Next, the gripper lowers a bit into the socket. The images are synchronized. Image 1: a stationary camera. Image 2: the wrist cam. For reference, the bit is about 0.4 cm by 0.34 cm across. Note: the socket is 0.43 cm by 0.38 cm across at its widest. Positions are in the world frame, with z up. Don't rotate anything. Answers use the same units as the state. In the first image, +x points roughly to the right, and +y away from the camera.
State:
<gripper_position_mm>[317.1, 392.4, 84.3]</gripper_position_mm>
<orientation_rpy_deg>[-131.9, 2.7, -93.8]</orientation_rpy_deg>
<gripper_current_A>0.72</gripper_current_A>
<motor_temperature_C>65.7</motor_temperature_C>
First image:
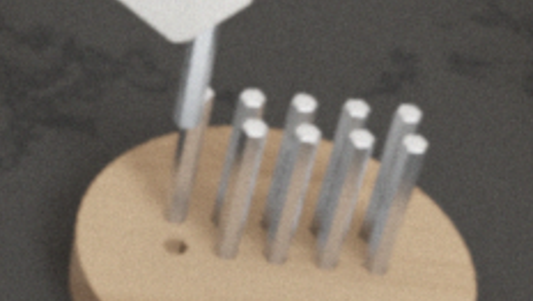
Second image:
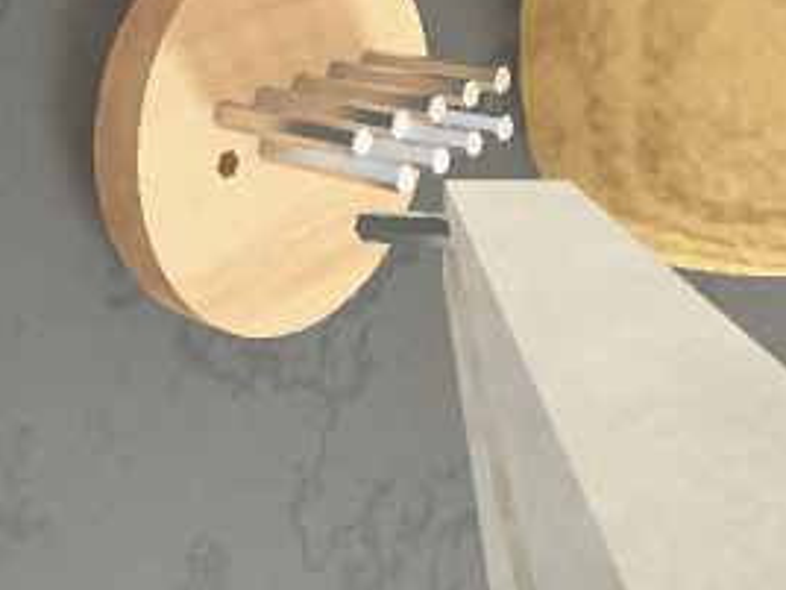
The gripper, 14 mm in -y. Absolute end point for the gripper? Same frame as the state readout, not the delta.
[317.1, 378.4, 84.3]
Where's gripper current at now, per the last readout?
0.72 A
